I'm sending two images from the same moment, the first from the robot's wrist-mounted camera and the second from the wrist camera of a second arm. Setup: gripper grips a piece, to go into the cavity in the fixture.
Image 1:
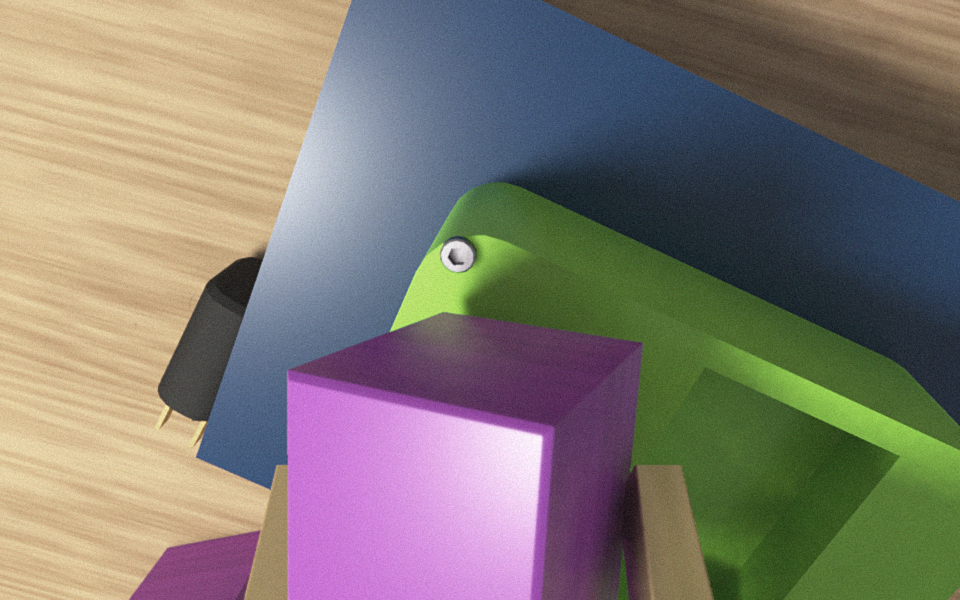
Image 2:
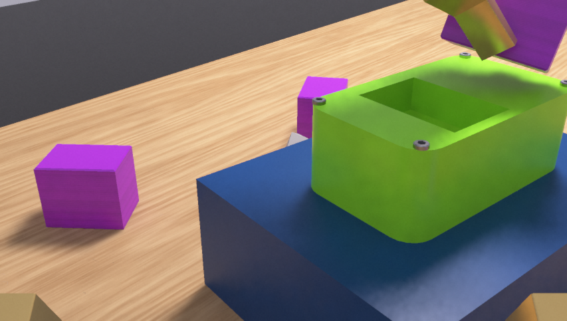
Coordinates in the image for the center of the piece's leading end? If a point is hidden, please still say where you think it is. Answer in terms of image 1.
(529, 466)
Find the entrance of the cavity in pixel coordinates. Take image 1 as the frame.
(723, 521)
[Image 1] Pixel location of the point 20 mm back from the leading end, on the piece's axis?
(479, 515)
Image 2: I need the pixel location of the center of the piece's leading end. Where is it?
(494, 56)
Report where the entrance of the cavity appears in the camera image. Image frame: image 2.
(431, 101)
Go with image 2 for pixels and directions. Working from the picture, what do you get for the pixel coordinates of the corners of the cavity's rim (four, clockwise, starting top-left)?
(358, 95), (413, 77), (509, 109), (454, 132)
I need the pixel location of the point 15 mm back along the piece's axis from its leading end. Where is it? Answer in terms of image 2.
(507, 25)
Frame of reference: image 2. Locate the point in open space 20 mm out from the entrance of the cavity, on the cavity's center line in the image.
(437, 59)
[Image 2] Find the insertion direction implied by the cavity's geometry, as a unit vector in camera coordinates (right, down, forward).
[0.00, 0.89, 0.46]
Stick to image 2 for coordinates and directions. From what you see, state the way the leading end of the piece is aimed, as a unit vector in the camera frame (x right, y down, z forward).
[-0.30, 0.92, 0.24]
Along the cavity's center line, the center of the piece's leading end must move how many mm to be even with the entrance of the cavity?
13.6 mm
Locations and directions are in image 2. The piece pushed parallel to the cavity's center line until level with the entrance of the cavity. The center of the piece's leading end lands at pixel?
(490, 83)
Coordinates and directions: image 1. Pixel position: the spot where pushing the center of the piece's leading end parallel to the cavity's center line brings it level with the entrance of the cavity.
(532, 424)
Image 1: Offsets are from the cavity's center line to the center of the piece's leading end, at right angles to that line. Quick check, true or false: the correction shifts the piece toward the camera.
False
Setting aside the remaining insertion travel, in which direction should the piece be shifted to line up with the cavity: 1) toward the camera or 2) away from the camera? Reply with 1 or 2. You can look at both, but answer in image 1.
2
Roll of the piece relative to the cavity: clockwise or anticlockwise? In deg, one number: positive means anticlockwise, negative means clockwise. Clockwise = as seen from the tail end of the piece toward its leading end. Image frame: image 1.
24
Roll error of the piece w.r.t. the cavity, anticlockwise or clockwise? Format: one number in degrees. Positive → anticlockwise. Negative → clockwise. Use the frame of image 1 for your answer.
24
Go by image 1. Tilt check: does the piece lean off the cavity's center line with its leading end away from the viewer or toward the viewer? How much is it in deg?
14° away
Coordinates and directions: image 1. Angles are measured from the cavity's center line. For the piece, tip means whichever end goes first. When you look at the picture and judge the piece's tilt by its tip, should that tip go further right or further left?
The tip should go further left.
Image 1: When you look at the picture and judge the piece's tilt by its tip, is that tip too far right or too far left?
The tip is too far right.
